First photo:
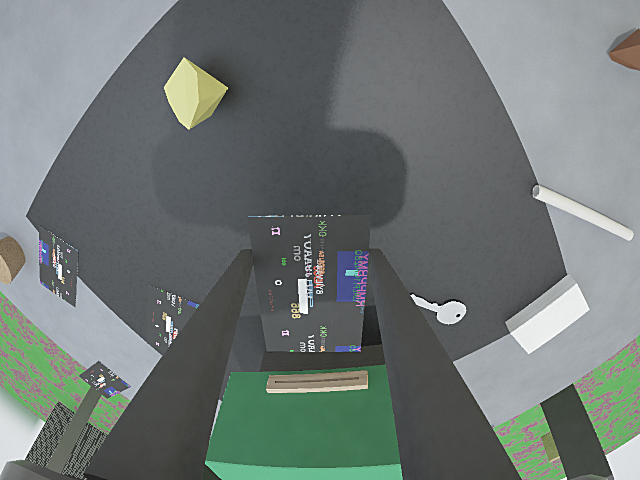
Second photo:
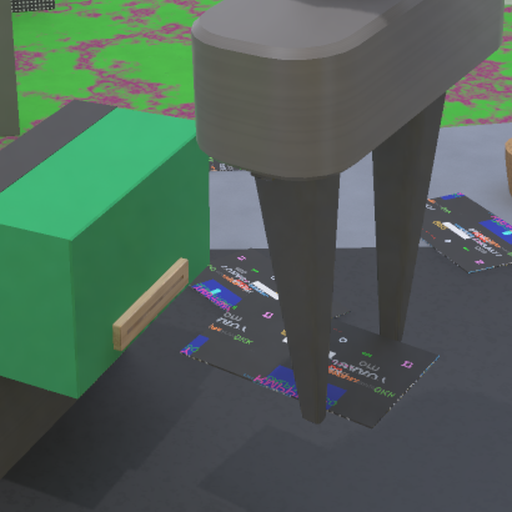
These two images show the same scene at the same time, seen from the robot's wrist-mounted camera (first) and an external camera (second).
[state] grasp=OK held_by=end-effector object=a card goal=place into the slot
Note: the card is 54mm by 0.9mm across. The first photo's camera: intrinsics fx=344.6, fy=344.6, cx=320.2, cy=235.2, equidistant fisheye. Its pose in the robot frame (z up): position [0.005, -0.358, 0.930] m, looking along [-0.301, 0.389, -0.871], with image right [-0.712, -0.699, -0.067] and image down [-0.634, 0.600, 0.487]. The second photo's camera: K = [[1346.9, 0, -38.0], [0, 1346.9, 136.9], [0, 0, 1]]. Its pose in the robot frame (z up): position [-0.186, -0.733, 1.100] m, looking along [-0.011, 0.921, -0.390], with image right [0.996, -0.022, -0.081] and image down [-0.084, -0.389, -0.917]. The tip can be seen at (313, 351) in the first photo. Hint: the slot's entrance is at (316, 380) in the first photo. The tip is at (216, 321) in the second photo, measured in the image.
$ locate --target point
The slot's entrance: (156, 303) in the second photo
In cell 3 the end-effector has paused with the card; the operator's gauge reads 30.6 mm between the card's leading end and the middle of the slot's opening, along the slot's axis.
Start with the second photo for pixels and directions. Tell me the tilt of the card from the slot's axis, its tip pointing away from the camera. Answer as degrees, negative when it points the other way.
7.6

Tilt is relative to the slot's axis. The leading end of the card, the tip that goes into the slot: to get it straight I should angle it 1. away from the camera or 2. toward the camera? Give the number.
2

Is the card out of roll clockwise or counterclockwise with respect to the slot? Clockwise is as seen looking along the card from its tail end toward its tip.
Counterclockwise

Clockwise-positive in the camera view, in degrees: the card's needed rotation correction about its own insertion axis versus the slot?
3.6°
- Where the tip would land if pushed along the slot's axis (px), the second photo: (151, 304)
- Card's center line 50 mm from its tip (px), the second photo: (322, 360)

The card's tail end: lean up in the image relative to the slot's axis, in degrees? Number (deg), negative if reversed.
-5.5
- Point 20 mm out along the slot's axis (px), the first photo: (309, 361)

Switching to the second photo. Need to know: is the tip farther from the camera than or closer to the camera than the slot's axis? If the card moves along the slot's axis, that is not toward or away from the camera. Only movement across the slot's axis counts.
Closer

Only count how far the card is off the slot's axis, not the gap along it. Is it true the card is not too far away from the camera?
Yes
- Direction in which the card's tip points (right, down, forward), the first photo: [0.01, 0.88, 0.48]
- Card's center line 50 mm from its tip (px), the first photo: (310, 282)
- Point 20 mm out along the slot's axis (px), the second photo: (198, 314)
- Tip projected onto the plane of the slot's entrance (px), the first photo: (322, 382)

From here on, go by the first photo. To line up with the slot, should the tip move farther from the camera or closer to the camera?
Farther

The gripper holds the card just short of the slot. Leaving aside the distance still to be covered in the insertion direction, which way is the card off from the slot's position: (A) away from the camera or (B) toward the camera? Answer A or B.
B
